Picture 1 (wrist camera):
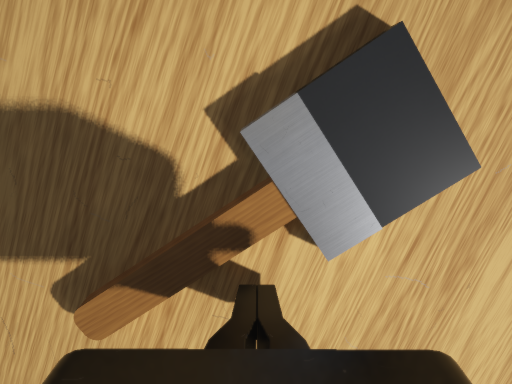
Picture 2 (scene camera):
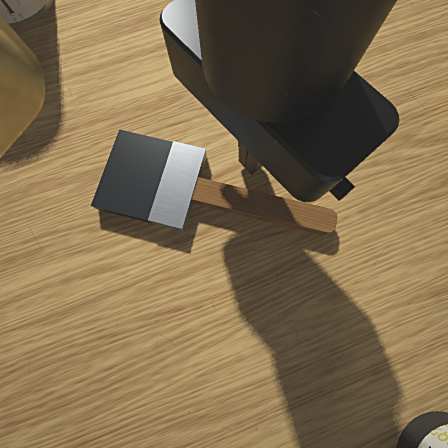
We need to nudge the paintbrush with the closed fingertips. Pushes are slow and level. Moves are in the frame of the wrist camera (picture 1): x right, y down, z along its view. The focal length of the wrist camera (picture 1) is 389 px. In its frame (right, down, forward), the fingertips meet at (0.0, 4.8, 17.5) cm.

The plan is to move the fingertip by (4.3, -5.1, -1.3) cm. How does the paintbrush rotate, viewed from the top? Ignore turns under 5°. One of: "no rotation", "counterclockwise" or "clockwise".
counterclockwise

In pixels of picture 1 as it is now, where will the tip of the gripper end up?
(359, 185)

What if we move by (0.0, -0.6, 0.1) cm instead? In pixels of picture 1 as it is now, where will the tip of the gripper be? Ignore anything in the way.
(256, 284)

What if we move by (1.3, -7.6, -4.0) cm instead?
(295, 111)

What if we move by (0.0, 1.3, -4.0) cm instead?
(257, 367)

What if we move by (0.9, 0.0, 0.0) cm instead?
(276, 299)

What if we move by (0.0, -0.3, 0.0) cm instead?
(257, 293)
